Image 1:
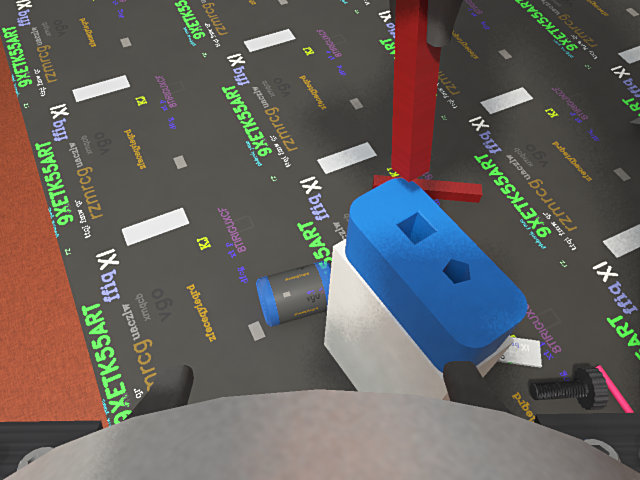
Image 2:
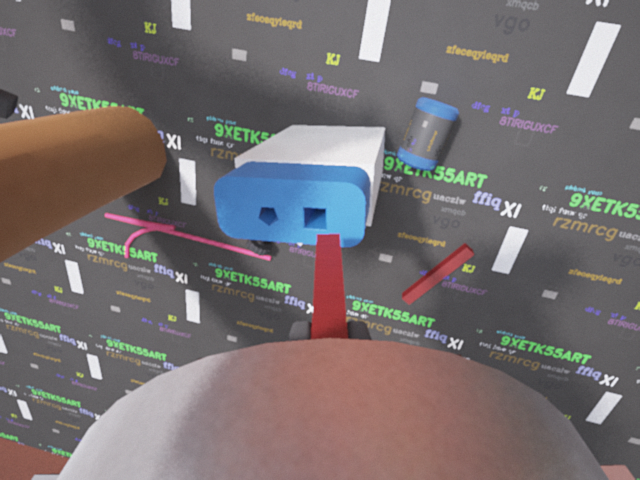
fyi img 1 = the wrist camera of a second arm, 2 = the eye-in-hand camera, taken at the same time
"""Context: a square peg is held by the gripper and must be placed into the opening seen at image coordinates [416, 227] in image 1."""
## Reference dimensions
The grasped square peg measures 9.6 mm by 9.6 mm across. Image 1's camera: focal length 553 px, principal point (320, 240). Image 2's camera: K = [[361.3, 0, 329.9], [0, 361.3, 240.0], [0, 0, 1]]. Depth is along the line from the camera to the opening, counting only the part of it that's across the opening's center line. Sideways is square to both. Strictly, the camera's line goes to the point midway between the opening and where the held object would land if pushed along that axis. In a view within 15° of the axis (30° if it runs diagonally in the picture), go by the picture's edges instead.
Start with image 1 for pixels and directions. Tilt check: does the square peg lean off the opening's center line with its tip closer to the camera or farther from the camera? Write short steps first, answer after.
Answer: Tip at (410, 169)
50 mm back along its center line: (418, 40)
If it were straight, that would be at (439, 57)
The difference has a component of 14.1 px farther from the camera
At about 2.26 px/mm, that's 14.1 / 2.26 = 6.2 mm
Its rear end leans asin(6.2 / 50) = 7° that way, so its tip points closer to the camera
Final answer: Closer

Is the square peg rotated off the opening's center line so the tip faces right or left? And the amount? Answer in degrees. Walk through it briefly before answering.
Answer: Tip at (410, 169)
50 mm back along its center line: (418, 40)
If it were straight, that would be at (439, 57)
The difference has a component of 25.9 px left
At about 3.46 px/mm, that's 25.9 / 3.46 = 7.5 mm
Its rear end leans asin(7.5 / 50) = 9° that way, so its tip points right
Final answer: Right, 9°

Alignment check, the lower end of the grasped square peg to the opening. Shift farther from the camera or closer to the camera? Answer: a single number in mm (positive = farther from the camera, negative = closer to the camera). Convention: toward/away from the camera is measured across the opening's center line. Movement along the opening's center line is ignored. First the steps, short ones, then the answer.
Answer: Image 1: tip at (410, 169), opening at (416, 227)
Image 2: tip at (328, 244), opening at (314, 219)
Let g be the gap along the axis, d the offset away from image 1's camera, and s the offset to the right in image 1
s ≈ -8.2 mm
In image 1 it looks 19.2 mm out along the axis: 0.58 g + 0.81 d + 0.03 s = 19.2
In image 2 it looks 10.2 mm across the axis (right is positive): 0.91 d - 0.41 s = 10.2
Solving: g = 23.0 mm, d = 7.5 mm
Final answer: -7.5

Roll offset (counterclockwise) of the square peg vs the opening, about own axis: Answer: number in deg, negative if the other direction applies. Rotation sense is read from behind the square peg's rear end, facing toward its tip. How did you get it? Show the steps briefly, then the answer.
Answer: Across its tip, its midline runs from (399, 175) to (420, 164)
Matched to the opening, that would run from (399, 175) to (420, 164)
So it's rolled about 0°
Final answer: 0
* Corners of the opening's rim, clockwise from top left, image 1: (396, 223), (418, 211), (436, 230), (414, 243)
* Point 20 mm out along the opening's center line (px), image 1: (426, 196)
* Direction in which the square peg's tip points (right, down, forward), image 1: [0.08, 0.66, 0.74]
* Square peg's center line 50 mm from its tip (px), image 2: (329, 321)
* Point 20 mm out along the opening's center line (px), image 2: (304, 236)
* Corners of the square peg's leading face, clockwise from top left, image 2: (316, 233), (339, 233), (339, 253), (317, 254)
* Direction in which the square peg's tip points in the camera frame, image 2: [-0.01, -0.45, 0.89]
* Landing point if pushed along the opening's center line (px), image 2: (337, 222)
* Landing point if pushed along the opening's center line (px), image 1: (400, 206)

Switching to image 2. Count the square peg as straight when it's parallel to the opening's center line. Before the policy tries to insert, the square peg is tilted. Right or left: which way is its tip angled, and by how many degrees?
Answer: Left, 10 degrees

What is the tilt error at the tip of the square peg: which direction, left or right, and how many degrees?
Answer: Left, 10°
